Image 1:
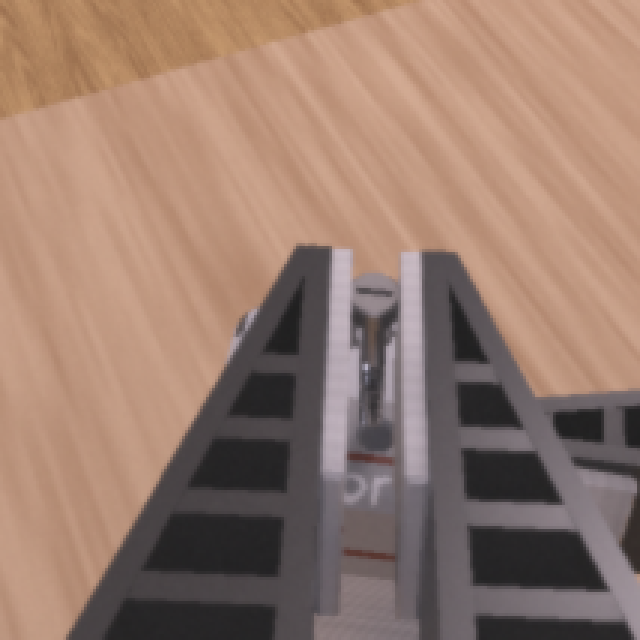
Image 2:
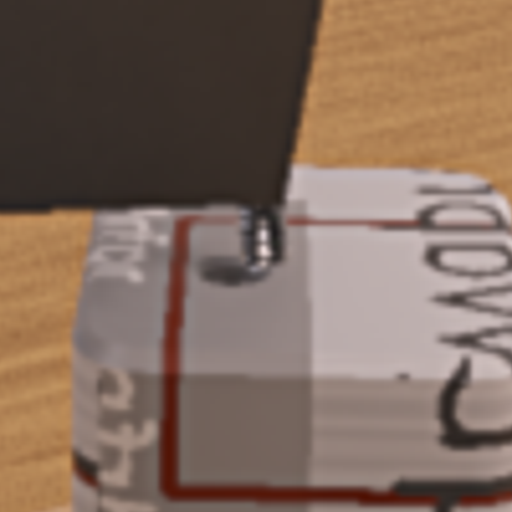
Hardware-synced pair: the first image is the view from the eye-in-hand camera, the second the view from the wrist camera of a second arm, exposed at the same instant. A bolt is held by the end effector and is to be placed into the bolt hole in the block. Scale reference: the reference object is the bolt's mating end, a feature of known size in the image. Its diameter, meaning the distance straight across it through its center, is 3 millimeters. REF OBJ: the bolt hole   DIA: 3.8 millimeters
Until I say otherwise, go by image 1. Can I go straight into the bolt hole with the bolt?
No. Swing the bolt's back end 5° further from the camera, pivoting on its tip. Move the bolt 0.8 mm to the right and 2.1 mm nearer to the camera. Then guide it straight in.
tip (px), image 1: [371, 417]
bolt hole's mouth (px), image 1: [377, 434]
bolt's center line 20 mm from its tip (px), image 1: [373, 302]
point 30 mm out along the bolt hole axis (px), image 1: [385, 234]
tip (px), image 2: [265, 261]
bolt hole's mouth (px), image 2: [231, 270]
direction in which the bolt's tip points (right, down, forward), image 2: [0.08, 0.97, 0.22]
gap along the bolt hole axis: 0.2 mm
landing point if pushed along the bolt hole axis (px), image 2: [265, 264]
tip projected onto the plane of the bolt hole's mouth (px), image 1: [371, 418]

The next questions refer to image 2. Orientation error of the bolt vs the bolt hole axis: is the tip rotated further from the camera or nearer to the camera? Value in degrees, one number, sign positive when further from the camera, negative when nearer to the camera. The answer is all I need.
0
